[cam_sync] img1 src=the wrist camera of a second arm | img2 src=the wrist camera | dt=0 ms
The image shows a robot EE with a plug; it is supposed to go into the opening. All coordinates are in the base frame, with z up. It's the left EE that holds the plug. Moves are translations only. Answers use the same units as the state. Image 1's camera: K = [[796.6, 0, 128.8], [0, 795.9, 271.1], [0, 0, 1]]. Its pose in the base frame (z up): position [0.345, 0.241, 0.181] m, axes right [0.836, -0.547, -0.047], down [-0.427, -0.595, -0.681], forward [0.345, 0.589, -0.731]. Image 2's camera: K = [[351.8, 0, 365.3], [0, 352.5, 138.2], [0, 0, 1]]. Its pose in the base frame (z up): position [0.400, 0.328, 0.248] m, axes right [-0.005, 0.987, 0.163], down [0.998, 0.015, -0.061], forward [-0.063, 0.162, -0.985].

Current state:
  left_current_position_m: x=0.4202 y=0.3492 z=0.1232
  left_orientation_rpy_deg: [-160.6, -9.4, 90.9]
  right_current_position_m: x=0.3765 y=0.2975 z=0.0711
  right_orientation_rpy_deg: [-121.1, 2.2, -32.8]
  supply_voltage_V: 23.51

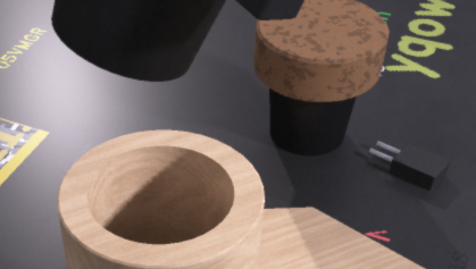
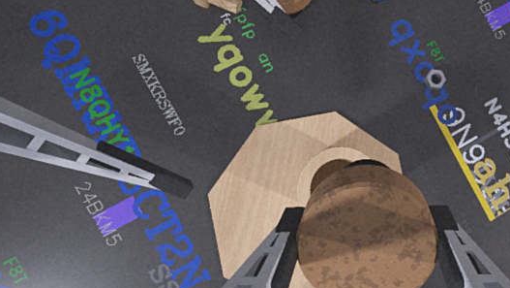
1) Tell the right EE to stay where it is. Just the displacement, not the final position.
x=0.0000 y=0.0000 z=0.0000
